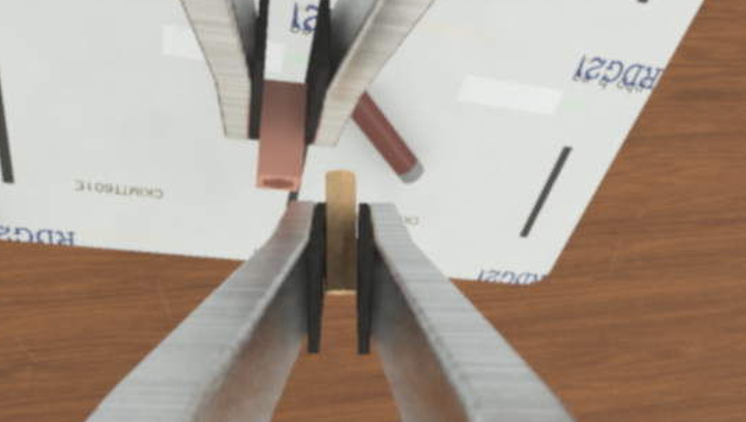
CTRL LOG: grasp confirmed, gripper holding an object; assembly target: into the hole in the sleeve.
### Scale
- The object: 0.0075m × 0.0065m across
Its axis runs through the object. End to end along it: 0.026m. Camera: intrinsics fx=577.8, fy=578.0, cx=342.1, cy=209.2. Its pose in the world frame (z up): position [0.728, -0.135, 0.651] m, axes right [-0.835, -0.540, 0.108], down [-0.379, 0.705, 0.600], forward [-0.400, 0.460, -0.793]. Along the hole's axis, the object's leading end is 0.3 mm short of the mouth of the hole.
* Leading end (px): (340, 174)
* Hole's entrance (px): (278, 183)
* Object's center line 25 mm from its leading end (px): (341, 286)
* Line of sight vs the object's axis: 71.0 degrees
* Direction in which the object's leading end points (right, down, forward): [-0.01, -0.96, 0.27]
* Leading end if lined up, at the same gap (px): (278, 185)
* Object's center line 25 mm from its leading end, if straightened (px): (337, 287)
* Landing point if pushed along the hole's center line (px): (340, 173)
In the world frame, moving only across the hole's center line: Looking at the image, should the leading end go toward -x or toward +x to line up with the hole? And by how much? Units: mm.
+x, 8.2 mm
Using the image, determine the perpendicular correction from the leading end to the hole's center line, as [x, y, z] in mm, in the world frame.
[8.2, 13.4, -7.4]
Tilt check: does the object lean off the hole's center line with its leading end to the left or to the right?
Left
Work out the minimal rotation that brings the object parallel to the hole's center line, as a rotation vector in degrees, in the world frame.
[-2, 1, -1]
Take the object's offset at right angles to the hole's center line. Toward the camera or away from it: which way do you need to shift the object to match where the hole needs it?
Away
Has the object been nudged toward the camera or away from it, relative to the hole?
Toward it
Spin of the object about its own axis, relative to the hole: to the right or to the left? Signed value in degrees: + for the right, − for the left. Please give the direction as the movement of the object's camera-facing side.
-4.1
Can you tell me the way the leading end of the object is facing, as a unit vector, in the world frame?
[0.27, -0.55, -0.79]
